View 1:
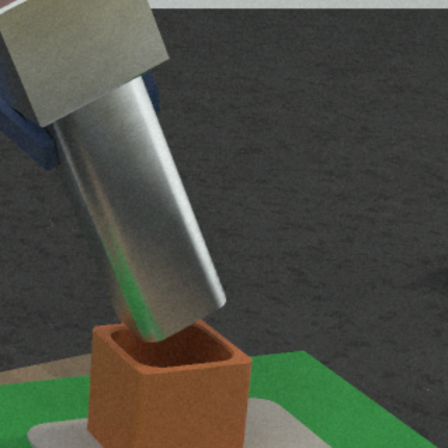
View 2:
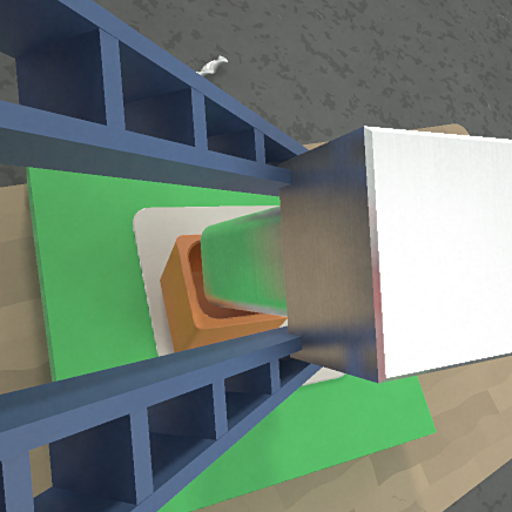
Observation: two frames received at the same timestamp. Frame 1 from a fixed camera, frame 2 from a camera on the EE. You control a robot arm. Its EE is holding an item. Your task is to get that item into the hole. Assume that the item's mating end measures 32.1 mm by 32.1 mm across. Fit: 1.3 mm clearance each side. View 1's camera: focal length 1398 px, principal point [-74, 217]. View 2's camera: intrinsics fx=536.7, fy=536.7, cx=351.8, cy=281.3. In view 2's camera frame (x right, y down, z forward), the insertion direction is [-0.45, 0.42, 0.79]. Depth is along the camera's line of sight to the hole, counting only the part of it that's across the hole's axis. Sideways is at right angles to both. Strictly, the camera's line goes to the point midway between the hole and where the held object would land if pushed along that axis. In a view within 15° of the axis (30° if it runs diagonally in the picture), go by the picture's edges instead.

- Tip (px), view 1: [170, 307]
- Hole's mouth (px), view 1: [170, 343]
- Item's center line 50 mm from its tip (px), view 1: [120, 182]
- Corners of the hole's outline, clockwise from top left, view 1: [103, 329], [192, 319], [240, 357], [146, 368]
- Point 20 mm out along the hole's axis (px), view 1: [174, 288]
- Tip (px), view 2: [242, 264]
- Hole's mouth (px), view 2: [235, 276]
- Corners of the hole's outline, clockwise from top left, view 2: [185, 242], [264, 238], [284, 309], [203, 320]
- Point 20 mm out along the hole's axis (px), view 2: [250, 254]
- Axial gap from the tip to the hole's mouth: 13 mm
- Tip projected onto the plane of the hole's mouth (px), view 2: [233, 277]
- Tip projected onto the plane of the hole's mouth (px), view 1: [168, 342]
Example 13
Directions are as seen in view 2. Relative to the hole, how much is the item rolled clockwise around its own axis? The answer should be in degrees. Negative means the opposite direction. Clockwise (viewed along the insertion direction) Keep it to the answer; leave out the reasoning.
1.2
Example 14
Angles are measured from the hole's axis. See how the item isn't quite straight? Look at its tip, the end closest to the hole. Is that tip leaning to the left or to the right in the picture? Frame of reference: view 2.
Left
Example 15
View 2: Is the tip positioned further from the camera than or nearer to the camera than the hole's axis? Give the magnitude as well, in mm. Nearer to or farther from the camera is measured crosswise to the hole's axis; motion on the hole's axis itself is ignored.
Nearer, 1 mm
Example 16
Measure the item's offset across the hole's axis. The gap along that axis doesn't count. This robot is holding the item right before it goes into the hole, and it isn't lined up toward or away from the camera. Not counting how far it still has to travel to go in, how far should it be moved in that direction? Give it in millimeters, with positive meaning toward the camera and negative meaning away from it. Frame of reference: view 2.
-1 mm
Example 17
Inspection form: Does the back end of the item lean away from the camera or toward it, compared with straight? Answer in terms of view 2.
The back end leans 19.7° toward the camera.
